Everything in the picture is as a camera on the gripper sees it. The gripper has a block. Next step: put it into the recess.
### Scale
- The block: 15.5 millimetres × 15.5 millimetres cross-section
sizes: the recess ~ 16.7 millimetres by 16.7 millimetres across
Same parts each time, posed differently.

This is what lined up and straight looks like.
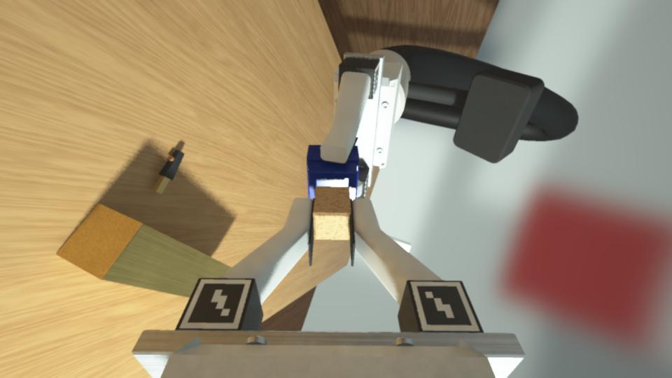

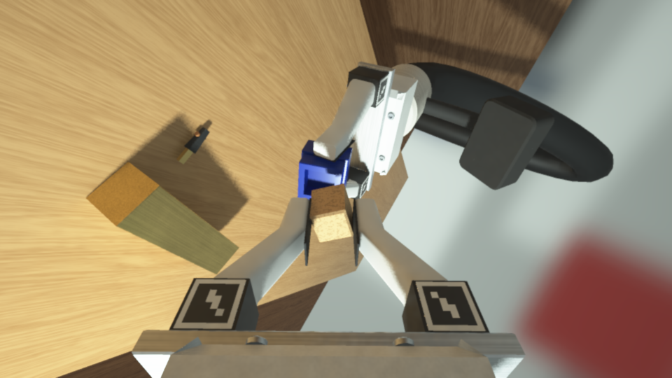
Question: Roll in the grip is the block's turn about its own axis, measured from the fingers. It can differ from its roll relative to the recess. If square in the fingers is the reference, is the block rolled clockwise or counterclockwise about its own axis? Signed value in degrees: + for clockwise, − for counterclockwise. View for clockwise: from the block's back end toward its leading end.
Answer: -16

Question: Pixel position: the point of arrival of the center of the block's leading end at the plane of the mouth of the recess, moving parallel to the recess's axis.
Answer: [338, 180]

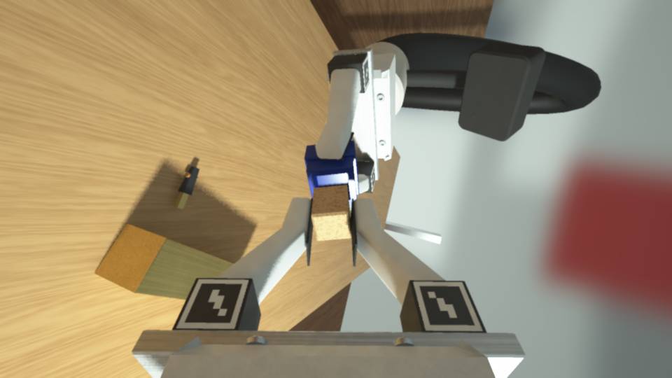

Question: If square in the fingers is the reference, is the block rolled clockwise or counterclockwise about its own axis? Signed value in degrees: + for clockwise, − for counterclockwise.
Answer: -8

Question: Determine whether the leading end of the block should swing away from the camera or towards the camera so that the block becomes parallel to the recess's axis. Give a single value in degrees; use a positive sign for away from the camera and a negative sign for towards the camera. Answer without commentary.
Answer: 0

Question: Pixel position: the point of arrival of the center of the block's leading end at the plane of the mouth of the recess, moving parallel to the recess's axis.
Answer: [332, 187]

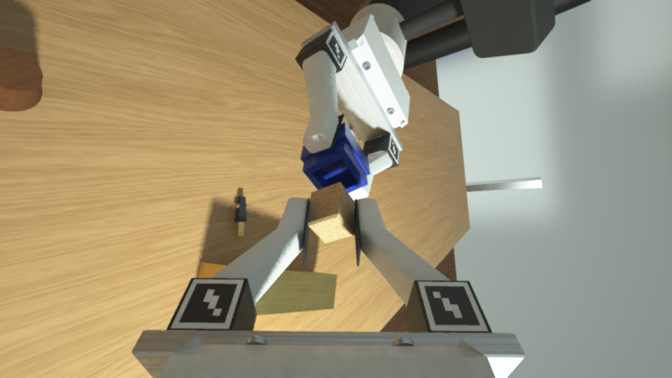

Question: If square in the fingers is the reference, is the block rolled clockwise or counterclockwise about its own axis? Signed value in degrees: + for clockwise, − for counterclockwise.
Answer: -30

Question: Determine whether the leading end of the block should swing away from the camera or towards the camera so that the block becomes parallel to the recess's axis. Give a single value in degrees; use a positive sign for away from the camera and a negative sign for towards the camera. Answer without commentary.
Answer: 6

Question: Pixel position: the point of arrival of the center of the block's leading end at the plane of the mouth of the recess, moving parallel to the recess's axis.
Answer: [334, 186]

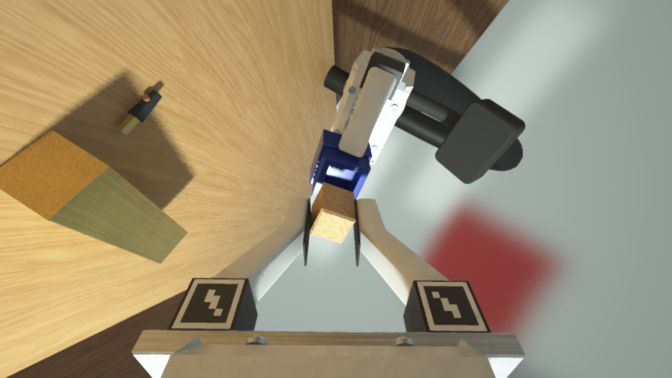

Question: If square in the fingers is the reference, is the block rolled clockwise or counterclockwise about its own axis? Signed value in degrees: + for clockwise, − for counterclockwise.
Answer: 22

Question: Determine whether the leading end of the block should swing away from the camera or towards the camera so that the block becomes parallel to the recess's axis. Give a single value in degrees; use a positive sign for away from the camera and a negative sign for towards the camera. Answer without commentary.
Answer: -4

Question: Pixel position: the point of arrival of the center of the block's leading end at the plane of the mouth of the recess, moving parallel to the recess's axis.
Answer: [332, 185]

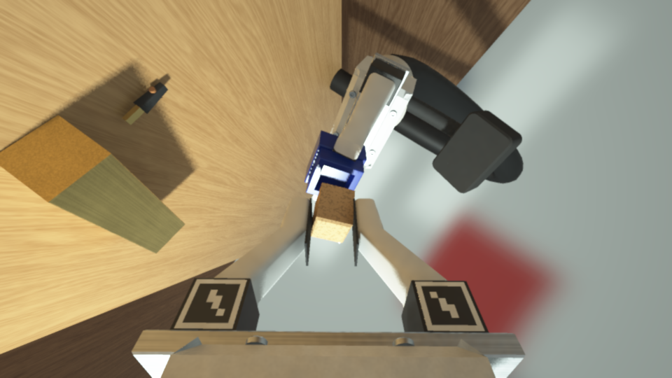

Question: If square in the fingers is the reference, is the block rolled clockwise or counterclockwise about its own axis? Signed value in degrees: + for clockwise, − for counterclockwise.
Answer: 14

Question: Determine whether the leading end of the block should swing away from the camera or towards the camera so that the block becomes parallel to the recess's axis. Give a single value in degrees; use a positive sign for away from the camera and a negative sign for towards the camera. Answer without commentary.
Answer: 10

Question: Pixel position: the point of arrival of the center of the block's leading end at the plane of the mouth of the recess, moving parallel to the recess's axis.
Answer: [335, 179]
